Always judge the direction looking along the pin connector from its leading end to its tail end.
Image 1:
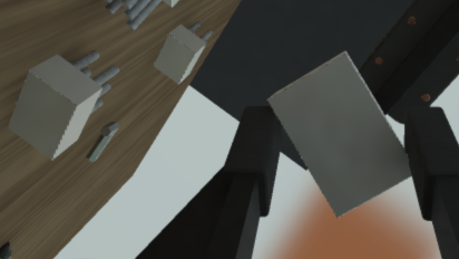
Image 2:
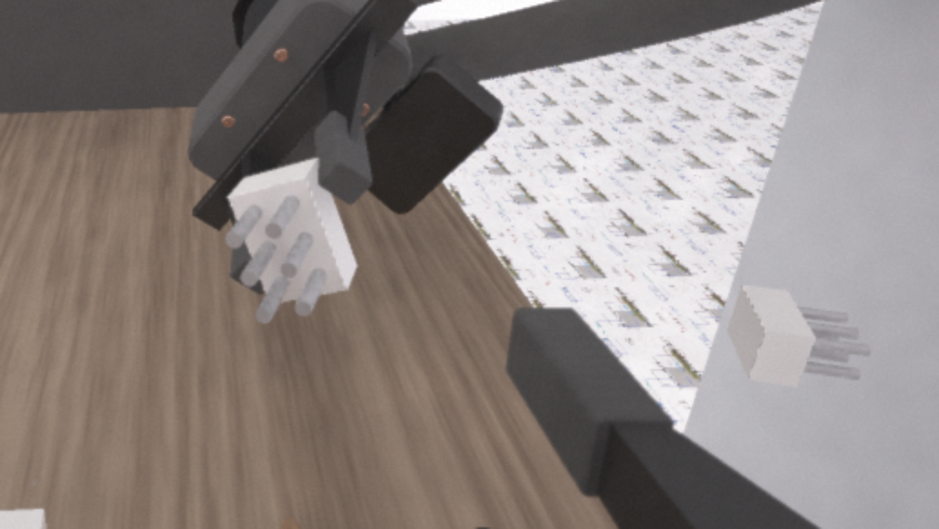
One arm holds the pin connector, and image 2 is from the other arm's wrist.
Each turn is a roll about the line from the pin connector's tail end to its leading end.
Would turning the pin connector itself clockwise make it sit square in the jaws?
no
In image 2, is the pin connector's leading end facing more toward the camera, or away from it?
toward
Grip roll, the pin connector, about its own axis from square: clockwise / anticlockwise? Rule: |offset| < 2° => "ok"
clockwise
